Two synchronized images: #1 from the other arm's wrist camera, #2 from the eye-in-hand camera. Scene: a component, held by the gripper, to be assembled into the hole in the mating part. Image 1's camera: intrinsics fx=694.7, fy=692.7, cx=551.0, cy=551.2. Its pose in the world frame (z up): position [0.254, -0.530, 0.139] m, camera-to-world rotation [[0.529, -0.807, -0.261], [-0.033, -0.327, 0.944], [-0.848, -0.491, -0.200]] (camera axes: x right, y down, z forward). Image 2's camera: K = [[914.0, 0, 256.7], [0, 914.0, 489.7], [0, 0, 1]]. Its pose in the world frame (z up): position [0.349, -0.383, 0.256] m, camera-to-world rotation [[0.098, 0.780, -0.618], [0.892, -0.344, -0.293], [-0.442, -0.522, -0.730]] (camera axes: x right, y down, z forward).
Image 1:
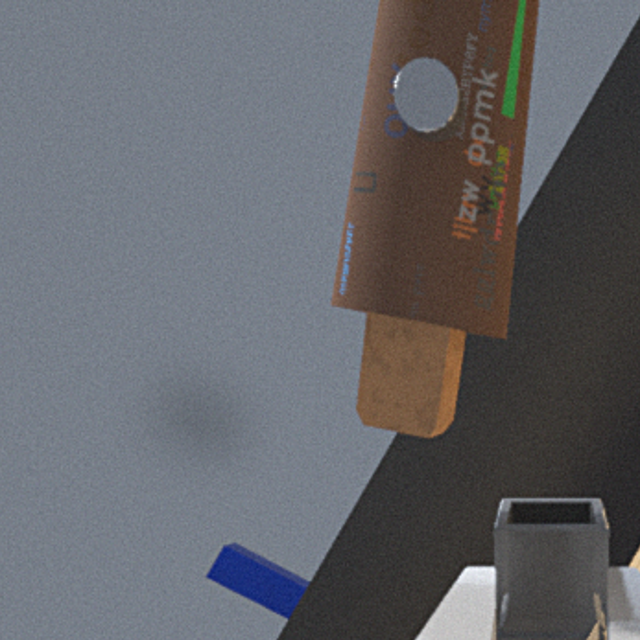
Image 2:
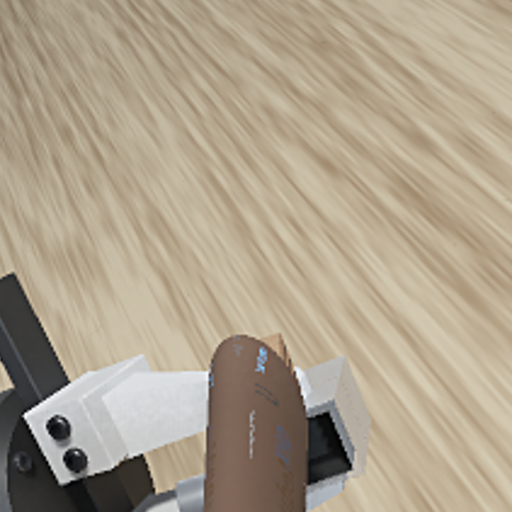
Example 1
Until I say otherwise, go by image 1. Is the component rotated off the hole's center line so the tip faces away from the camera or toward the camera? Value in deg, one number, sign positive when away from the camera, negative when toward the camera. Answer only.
-3
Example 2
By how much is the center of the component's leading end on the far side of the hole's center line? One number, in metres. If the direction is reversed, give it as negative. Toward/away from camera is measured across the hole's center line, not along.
0.0030
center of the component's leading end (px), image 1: (405, 429)
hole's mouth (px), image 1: (551, 511)
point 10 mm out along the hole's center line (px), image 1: (551, 448)
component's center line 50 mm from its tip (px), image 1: (453, 57)
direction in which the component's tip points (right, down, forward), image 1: [-0.18, 0.95, 0.26]
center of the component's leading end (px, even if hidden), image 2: (260, 367)
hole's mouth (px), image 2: (310, 451)
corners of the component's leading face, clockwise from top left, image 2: (225, 352), (276, 334), (294, 382), (245, 398)
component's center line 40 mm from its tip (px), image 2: (256, 478)
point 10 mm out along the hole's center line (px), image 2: (305, 469)
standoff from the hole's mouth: 0.0129 m
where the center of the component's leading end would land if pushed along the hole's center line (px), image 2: (270, 349)
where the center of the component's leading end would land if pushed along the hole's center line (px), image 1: (410, 510)
